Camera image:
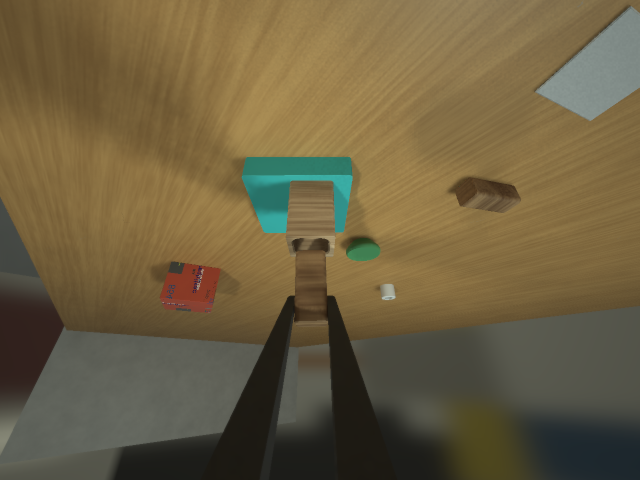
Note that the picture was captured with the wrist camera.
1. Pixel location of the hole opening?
(311, 247)
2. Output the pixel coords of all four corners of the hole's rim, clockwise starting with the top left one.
(292, 238), (329, 238), (328, 254), (295, 254)
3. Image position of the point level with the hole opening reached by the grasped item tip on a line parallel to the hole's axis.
(311, 245)
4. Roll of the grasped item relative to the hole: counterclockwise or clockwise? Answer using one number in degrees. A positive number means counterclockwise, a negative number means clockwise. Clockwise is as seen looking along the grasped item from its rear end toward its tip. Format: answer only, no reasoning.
0
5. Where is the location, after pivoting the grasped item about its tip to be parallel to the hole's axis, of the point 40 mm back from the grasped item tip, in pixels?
(309, 312)
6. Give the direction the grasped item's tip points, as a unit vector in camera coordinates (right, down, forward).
[-0.02, -0.89, 0.46]
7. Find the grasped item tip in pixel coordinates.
(311, 255)
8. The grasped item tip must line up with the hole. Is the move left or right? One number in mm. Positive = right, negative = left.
0.1
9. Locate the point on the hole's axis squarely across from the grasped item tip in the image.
(311, 257)
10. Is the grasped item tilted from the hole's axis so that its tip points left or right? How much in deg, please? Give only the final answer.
Left, 1°
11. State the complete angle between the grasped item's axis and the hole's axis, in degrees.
2°
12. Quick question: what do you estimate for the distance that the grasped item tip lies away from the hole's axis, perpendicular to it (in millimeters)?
2.3 mm
